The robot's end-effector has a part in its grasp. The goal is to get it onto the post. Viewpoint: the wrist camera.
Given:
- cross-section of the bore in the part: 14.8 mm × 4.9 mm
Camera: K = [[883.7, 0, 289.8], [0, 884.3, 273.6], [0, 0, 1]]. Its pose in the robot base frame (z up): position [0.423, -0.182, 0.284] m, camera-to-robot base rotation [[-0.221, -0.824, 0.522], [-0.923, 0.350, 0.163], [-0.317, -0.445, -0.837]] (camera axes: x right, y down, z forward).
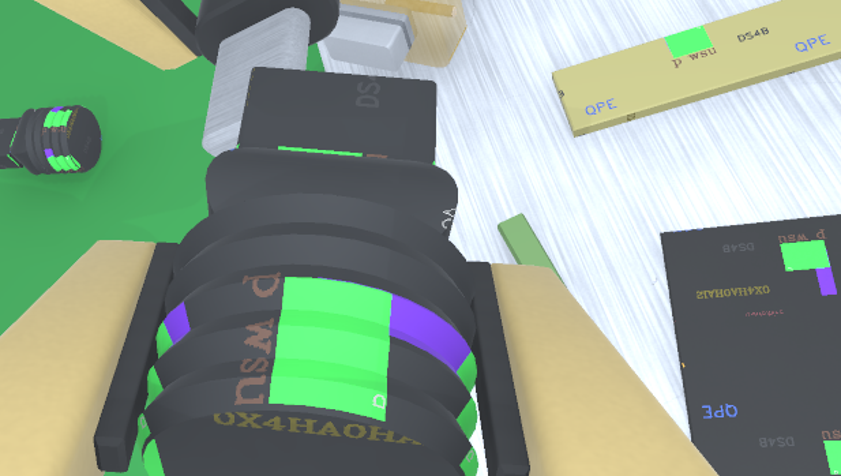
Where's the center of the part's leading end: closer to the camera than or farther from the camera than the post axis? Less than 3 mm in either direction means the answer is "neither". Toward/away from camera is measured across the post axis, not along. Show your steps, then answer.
Leading end at (341, 107), post at (249, 139)
Gap along the axis ≈ 1.7 mm
Pushed straight on, it lands at (342, 96)
Its miss has a component of 52.2 px closer to the camera
Scale that way ≈ 5.7 px/mm
Offset = 52.2 / 5.7 = 9.2 mm
Answer: Closer
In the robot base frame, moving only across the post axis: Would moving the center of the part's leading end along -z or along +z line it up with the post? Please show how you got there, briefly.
Move right ≈ -10.6 mm, along [-0.30, -0.88, -0.38]
Move farther from the camera ≈ 9.1 mm, along [0.01, 0.39, -0.92]
z: -10.6 × -0.38 + 9.1 × -0.92 = -4.3 mm
Answer: -z
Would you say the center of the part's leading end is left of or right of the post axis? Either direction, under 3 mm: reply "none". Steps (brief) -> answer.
Leading end at (341, 107), post at (249, 139)
Gap along the axis ≈ 1.7 mm
Pushed straight on, it lands at (342, 96)
Its miss has a component of 87.8 px right
Scale that way ≈ 8.27 px/mm
Offset = 87.8 / 8.27 = 10.6 mm
Answer: Right
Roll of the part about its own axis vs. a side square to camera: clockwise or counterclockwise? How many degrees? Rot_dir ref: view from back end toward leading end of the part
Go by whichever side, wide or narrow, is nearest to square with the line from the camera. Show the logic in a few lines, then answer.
Across its leading end, its midline runs from (252, 100) to (431, 114)
Square to the camera, that would run from (252, 98) to (430, 116)
So it's rolled about 1° counterclockwise
Answer: Counterclockwise, 1°
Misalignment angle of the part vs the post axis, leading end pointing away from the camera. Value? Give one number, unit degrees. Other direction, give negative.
2
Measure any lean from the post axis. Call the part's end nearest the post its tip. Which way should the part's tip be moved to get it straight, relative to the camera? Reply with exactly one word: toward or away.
toward
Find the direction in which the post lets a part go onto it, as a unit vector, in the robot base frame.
[0.95, -0.28, -0.11]
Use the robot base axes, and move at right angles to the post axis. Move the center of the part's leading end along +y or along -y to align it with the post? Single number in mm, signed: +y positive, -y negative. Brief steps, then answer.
Move right ≈ -10.6 mm, along [-0.30, -0.88, -0.38]
Move farther from the camera ≈ 9.1 mm, along [0.01, 0.39, -0.92]
y: -10.6 × -0.88 + 9.1 × 0.39 = 12.9 mm
Answer: 12.9
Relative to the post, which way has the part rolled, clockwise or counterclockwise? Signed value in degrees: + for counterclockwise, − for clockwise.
-35
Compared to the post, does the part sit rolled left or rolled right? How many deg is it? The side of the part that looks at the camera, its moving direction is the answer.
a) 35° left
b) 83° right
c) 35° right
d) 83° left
c
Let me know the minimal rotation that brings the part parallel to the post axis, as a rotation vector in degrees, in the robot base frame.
[-1, -3, 1]
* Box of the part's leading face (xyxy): [251, 64, 437, 147]
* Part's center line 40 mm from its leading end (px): (308, 420)
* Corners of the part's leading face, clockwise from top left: (251, 64), (437, 79), (424, 147), (253, 133)
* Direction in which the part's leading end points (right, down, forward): [0.11, -0.81, 0.58]
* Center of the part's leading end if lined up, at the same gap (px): (247, 149)
